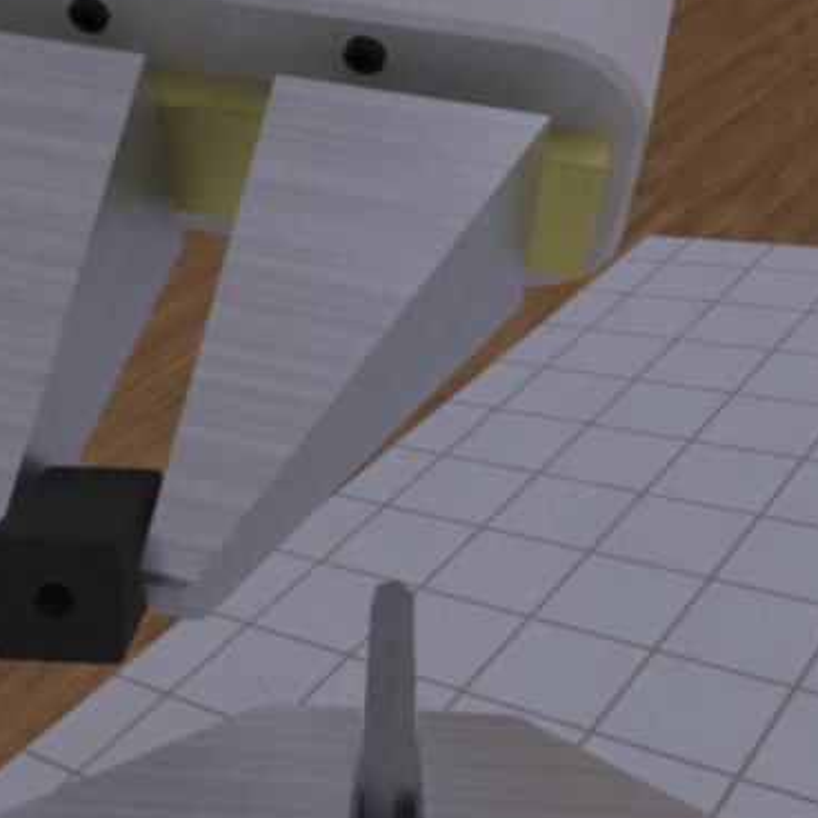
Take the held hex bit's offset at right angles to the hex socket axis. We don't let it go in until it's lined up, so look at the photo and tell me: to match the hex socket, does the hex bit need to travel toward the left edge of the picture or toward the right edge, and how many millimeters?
Toward the left edge, 29.6 mm
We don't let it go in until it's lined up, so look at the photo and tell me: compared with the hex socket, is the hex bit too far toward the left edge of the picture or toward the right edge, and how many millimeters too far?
Toward the right edge, 29.6 mm
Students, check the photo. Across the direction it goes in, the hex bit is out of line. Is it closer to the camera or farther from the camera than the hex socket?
Closer
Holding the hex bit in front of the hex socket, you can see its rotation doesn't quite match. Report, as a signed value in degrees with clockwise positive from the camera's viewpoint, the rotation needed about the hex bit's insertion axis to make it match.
+18 degrees
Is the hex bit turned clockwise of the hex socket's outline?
No.
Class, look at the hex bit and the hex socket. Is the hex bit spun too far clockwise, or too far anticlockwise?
anticlockwise
